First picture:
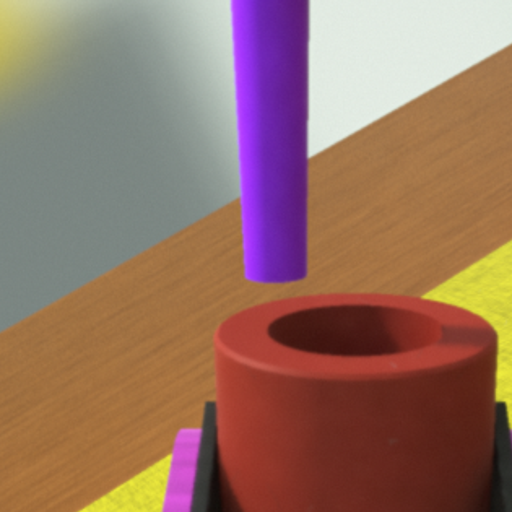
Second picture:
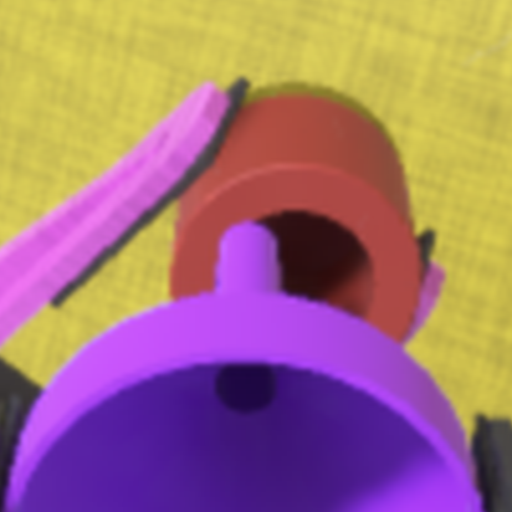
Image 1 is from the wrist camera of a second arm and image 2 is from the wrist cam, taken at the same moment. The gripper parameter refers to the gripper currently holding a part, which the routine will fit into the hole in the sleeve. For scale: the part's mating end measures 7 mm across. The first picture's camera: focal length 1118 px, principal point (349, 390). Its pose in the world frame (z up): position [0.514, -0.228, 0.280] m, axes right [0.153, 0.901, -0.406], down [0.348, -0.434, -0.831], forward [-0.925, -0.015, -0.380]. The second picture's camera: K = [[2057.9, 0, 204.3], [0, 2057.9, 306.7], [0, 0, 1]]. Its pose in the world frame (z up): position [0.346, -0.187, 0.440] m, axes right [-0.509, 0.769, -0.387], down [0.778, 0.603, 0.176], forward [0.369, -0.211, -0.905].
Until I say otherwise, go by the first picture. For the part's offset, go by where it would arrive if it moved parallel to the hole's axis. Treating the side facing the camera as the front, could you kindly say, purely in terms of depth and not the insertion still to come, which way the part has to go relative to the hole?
Toward the front
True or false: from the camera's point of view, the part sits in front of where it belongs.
False
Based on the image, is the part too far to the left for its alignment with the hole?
Yes
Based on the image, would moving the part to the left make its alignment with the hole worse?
Yes
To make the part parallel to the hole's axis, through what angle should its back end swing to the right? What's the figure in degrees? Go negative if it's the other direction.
0
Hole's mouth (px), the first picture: (355, 328)
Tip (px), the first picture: (276, 275)
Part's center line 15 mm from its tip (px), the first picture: (272, 107)
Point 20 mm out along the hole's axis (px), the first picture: (356, 105)
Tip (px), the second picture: (248, 249)
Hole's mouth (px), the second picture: (295, 284)
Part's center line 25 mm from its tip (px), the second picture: (246, 355)
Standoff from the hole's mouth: 4.7 mm
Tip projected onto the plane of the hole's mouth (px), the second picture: (249, 232)
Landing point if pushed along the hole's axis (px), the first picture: (277, 324)
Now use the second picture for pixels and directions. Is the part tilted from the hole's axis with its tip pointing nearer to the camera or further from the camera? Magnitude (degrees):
0°
